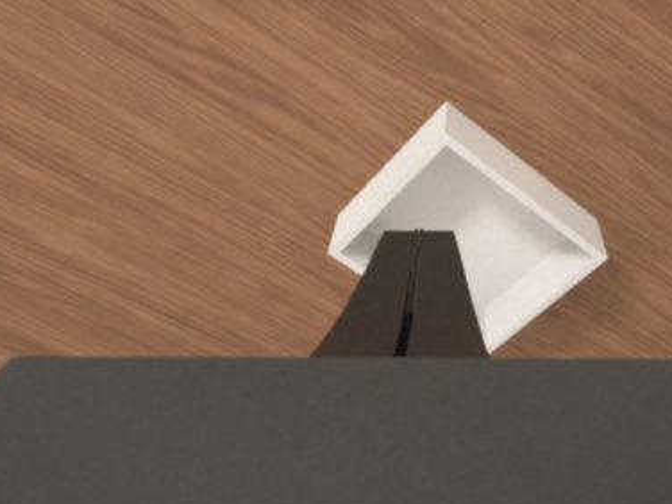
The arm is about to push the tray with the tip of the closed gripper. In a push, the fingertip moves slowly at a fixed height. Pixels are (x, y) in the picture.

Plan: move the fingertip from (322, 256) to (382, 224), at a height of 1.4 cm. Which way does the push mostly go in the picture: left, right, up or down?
right

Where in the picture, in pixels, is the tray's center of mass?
(467, 229)

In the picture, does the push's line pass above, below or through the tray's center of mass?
Above it

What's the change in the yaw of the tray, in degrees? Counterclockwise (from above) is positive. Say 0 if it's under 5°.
-19
